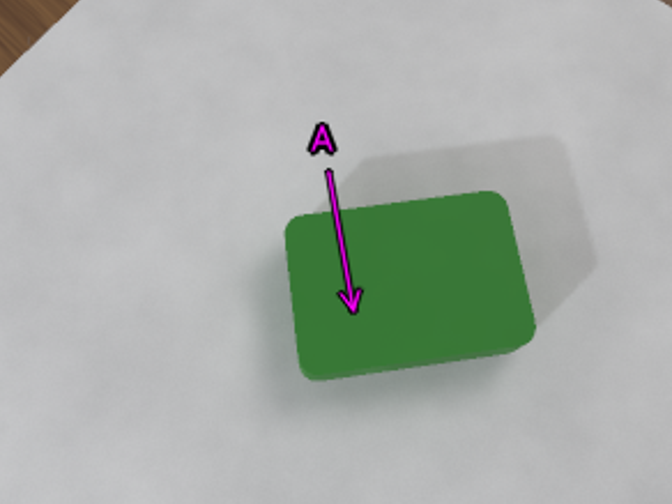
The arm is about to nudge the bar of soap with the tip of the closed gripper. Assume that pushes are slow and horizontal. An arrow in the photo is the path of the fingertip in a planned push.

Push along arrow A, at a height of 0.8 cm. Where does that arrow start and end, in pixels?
From (328, 171) to (353, 310)

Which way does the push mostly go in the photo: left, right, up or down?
down

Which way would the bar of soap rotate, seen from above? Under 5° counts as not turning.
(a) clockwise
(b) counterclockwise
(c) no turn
b
